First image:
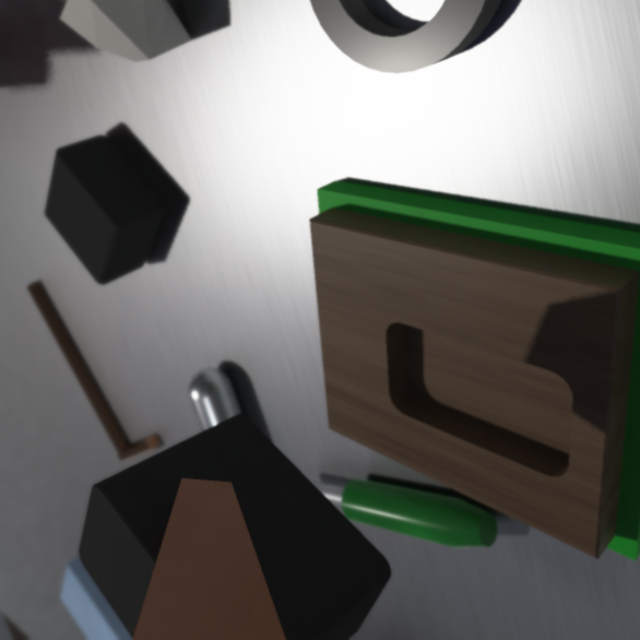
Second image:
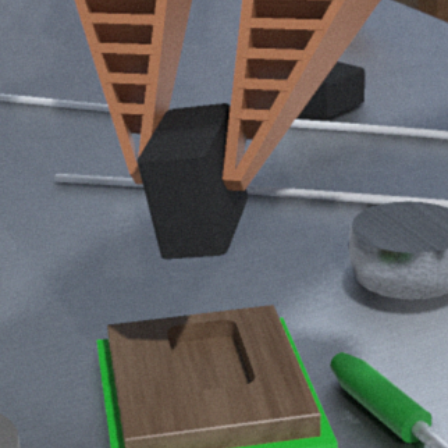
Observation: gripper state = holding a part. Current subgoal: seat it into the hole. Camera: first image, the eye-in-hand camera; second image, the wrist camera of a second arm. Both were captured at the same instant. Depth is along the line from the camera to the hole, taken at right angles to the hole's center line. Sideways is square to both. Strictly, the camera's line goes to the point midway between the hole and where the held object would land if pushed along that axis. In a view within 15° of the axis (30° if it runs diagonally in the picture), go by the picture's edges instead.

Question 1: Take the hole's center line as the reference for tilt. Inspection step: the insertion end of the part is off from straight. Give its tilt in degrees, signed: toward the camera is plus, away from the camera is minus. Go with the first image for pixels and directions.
-7°

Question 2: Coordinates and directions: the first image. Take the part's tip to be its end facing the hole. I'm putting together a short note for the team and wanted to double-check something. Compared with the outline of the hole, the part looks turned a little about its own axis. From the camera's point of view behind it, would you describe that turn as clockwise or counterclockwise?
Clockwise

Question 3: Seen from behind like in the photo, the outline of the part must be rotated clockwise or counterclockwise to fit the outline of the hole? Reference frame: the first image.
counterclockwise

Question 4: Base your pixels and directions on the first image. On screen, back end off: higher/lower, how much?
Higher, 5°

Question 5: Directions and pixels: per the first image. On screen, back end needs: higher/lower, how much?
Lower, 5°

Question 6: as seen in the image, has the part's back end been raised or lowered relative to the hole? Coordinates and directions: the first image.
it's been raised.

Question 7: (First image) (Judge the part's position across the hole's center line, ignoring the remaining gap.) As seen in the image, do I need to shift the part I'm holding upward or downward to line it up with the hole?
downward

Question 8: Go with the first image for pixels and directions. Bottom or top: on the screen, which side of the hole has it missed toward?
top

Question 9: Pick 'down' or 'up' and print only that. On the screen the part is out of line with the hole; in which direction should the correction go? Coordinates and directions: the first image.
down

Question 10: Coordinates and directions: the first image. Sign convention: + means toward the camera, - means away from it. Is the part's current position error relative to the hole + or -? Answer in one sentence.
The error is -.

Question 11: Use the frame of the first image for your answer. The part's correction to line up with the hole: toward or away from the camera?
Toward
